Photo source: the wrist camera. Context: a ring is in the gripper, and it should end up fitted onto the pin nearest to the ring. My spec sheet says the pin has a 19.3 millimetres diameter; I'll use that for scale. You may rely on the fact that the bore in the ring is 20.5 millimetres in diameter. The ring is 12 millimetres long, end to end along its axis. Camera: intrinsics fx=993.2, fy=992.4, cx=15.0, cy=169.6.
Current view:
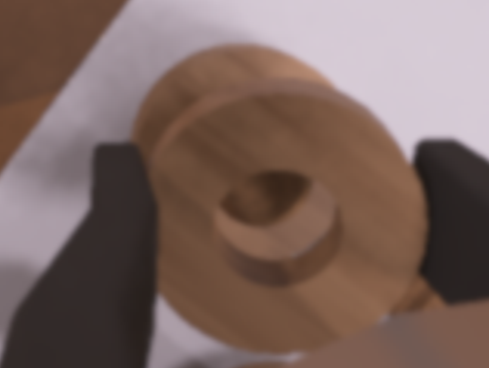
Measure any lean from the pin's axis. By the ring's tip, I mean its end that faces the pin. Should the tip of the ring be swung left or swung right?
It should be swung left.
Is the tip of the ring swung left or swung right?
It's swung right.
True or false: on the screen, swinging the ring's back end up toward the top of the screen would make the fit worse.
False
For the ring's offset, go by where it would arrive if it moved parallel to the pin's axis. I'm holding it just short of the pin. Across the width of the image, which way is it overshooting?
To the left.
